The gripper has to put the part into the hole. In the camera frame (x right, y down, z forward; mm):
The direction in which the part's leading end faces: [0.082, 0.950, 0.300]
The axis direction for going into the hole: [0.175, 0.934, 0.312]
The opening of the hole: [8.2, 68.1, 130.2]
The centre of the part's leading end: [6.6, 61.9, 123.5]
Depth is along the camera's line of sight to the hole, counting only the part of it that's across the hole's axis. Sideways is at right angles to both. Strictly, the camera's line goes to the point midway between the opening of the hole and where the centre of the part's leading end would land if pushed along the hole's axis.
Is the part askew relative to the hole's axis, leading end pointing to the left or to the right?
Left

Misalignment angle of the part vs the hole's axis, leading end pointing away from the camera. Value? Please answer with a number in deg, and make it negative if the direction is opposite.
0

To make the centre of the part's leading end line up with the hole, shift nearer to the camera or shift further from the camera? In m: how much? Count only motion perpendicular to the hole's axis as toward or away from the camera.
0.0044 m further
